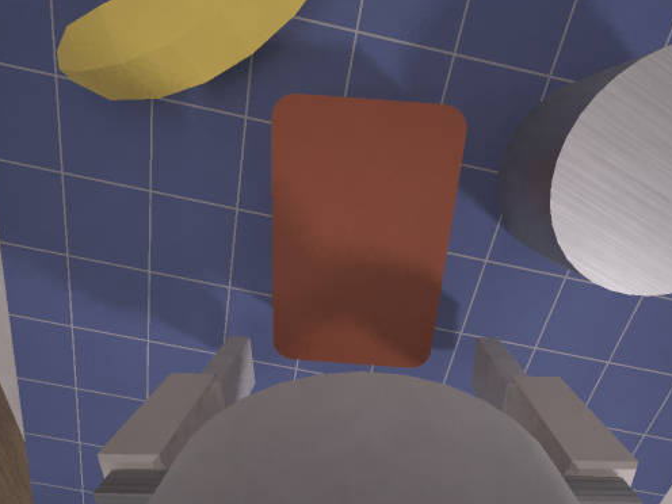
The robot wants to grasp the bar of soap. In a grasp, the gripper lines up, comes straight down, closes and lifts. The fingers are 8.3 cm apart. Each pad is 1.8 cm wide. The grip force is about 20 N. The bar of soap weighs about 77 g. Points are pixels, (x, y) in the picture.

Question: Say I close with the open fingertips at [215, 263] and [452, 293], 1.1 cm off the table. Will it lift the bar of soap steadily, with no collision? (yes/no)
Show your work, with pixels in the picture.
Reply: Way in: clear.
The fingers overlap it by 1.3 cm from their tips.
Width at the pads: 5.1 cm
Once gripped, the pads press on it head-on.
Weight: about 77 g
Center of mass: [359, 238], 1.5 cm horizontally from the middle of where it's gripped
The pads can hold that.
Answer: yes
